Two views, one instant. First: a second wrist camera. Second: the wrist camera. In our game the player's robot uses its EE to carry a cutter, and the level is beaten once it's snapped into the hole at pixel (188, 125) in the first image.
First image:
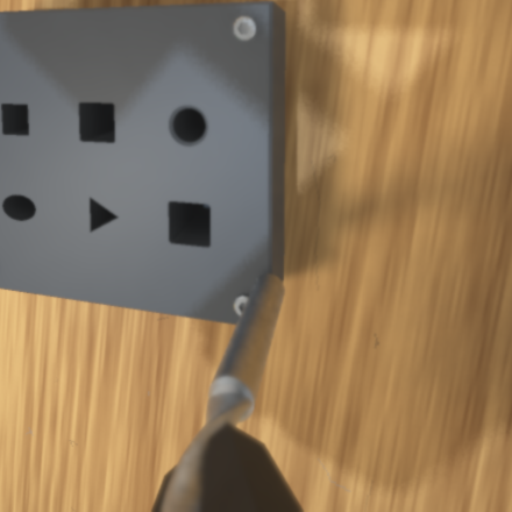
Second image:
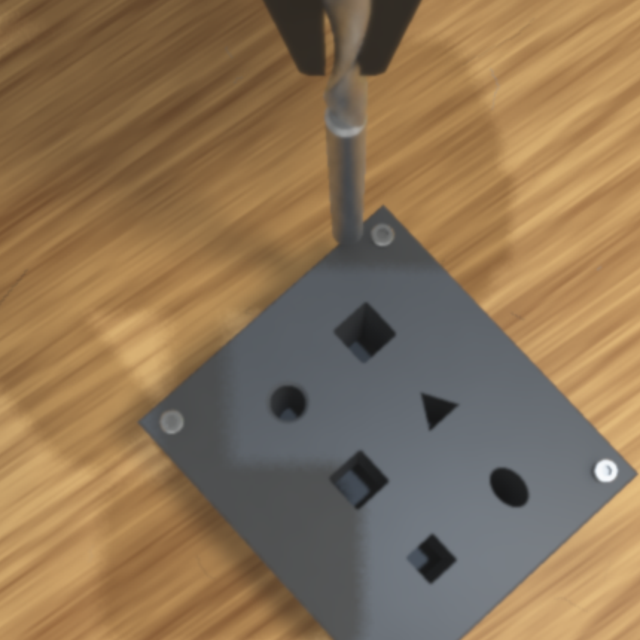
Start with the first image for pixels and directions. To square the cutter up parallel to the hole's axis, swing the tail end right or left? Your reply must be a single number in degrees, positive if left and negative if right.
-1.0

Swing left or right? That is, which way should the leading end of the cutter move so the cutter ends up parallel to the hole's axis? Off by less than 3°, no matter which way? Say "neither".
neither

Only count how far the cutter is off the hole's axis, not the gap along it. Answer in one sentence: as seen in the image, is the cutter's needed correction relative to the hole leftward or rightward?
Its needed correction is leftward.

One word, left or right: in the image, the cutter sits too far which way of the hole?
right

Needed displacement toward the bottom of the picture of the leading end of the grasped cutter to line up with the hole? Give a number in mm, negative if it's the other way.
-33.0

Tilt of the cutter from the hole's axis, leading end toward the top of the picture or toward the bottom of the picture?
Down

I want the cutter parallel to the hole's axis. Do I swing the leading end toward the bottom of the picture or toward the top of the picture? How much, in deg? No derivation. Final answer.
2.1° up
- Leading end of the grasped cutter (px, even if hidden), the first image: (269, 287)
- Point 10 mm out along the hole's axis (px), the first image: (171, 133)
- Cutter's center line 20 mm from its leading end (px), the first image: (249, 344)
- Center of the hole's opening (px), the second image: (287, 401)
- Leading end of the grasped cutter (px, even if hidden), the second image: (347, 232)
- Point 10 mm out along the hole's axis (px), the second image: (282, 387)
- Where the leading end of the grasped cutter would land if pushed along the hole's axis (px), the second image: (347, 235)
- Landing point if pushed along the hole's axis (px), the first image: (270, 284)

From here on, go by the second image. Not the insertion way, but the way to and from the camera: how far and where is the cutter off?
34.1 mm too far from the camera

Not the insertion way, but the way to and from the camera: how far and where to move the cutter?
34.1 mm closer to the camera
